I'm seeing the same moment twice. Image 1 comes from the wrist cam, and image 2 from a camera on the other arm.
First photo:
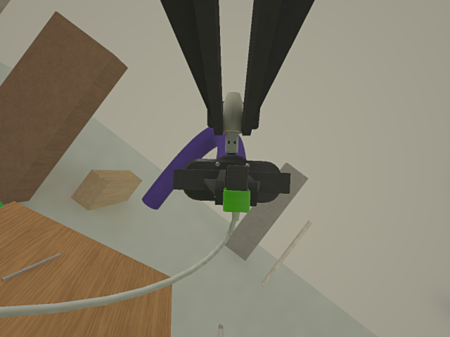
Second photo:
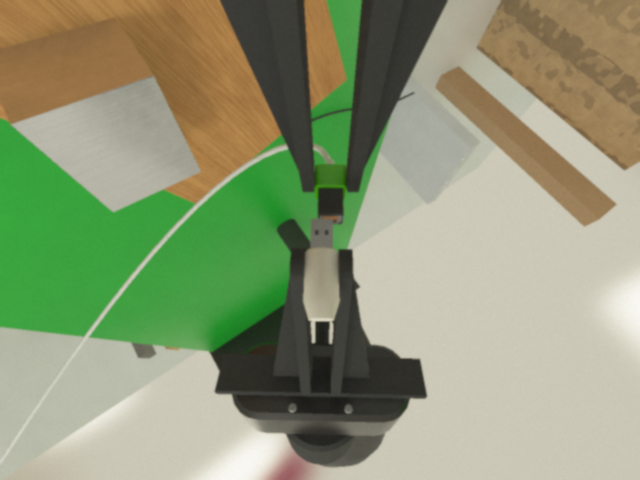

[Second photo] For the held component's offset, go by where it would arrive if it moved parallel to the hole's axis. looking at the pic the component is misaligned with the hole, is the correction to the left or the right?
to the right
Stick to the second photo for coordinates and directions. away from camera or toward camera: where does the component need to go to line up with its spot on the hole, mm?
away from camera, 15.1 mm
